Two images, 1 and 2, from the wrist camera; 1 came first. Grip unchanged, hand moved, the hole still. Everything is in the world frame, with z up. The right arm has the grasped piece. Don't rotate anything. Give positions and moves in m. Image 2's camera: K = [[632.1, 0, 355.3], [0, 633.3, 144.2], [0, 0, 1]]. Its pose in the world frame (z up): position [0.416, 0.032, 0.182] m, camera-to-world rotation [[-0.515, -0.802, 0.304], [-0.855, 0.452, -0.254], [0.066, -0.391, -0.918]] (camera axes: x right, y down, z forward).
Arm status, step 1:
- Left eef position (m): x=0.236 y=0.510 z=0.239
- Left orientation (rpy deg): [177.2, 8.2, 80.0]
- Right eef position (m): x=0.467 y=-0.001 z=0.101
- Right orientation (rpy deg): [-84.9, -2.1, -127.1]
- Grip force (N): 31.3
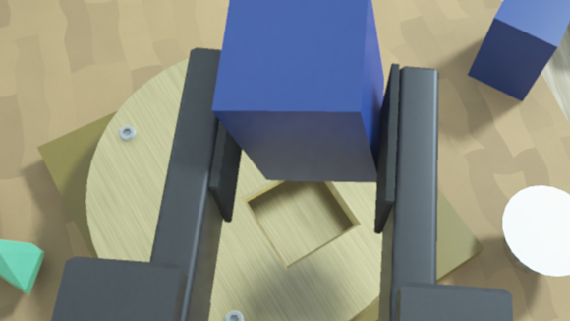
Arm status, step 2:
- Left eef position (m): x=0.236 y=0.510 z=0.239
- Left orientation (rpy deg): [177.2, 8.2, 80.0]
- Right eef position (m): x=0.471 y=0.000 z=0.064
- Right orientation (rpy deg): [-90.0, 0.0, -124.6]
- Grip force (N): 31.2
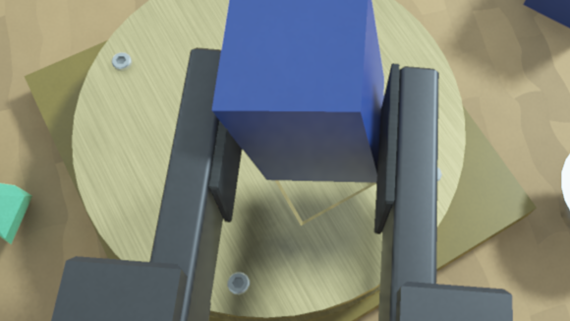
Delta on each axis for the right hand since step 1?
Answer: x=0.004 y=0.001 z=-0.037
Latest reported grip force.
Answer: 31.2 N
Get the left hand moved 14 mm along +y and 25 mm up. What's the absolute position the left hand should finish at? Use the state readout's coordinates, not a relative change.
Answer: x=0.236 y=0.524 z=0.264
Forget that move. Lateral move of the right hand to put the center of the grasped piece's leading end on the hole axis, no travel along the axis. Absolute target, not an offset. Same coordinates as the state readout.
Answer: x=0.475 y=-0.001 z=0.064
